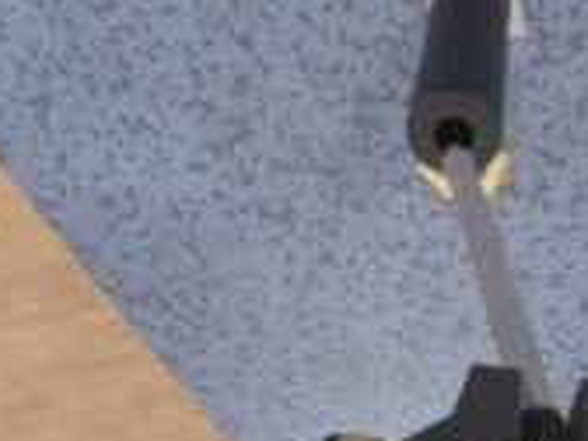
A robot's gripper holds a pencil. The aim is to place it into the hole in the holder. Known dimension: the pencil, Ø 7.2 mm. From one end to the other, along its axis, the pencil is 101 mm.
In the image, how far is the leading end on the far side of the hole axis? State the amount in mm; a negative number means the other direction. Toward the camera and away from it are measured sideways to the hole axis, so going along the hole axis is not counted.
-3.8
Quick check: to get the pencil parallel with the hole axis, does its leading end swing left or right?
Right
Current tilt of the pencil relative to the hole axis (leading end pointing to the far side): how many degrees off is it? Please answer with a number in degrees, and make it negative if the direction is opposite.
8
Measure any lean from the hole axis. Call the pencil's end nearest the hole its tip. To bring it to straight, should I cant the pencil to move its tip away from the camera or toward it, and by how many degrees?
Tip toward the camera, 8°
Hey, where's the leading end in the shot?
(452, 145)
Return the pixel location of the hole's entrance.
(454, 135)
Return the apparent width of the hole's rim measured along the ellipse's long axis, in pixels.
42 px
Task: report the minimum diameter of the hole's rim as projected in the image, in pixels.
37 px
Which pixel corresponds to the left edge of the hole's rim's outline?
(433, 131)
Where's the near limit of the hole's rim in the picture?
(456, 116)
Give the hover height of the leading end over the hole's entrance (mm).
10.6 mm
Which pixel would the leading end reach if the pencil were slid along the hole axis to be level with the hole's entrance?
(455, 120)
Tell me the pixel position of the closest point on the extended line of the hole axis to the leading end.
(450, 160)
